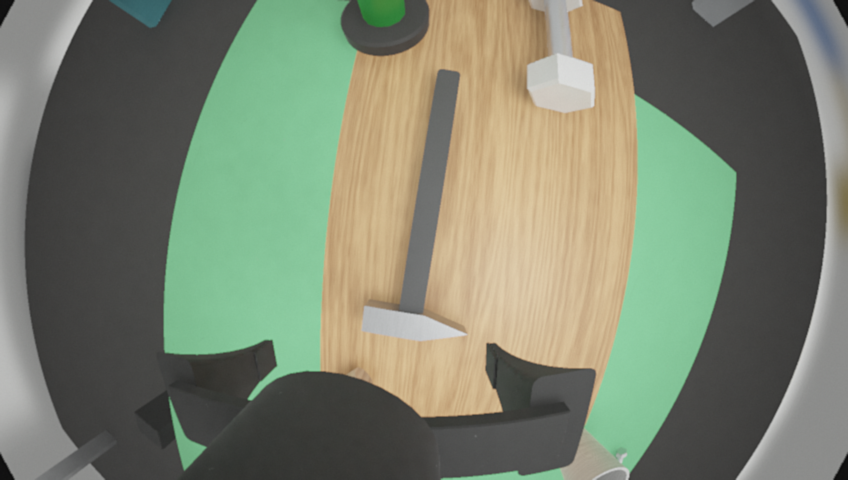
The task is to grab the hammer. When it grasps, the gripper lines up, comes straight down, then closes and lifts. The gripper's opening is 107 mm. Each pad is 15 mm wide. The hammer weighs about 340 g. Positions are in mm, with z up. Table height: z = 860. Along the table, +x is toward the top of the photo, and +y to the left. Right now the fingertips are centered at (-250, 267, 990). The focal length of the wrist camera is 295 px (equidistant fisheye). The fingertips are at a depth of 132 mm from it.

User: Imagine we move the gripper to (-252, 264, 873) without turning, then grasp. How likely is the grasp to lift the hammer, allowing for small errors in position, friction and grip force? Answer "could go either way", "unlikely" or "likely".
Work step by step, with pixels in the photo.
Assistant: Open fingertips: (340, 301) and (462, 300)
Their height above the table: 13 mm
Way in: clear.
The fingers overlap it by 10 mm from their tips.
Width at the pads: 52 mm
Once gripped, the pads press on it about 10° from head-on.
Weight: about 340 g
Center of mass: (409, 303), 12 mm horizontally from the middle of where it's gripped
The pads can hold that.
Answer: likely

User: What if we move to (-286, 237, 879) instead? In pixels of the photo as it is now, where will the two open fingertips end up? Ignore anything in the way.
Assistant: (369, 341) and (491, 338)

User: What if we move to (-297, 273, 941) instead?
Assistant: (308, 382) and (458, 386)

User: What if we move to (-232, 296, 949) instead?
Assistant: (263, 298) and (425, 301)

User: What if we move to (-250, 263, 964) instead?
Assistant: (300, 336) and (483, 337)

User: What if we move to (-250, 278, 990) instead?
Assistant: (258, 350) and (462, 357)

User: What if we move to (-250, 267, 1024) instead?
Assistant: (241, 383) and (502, 394)

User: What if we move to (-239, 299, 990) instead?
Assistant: (224, 326) and (417, 337)

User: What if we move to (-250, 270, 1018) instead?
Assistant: (242, 375) and (490, 386)
